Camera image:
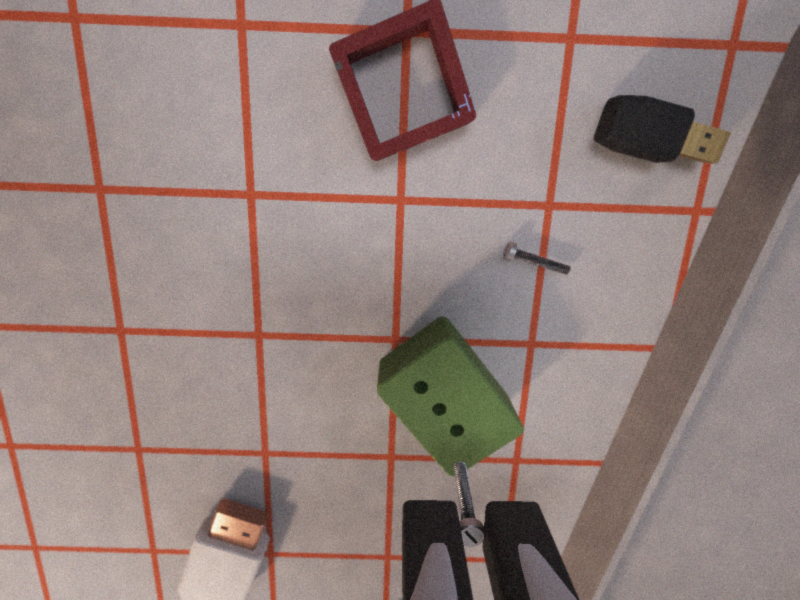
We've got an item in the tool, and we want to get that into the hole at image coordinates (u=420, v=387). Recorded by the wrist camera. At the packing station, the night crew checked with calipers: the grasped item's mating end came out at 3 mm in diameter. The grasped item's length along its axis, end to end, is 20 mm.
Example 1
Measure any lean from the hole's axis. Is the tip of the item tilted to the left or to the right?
The tip is tilted to the right.

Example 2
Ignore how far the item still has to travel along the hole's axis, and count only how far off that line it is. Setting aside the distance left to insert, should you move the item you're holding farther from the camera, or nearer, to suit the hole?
Nearer

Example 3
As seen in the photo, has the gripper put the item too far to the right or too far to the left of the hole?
It has put it too far to the right.

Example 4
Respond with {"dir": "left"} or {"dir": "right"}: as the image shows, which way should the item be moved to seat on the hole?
{"dir": "left"}

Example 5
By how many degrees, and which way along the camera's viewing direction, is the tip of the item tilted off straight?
4° toward the camera

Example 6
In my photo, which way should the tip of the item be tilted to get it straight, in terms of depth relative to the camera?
Away from the camera

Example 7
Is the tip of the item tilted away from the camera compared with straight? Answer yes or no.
no
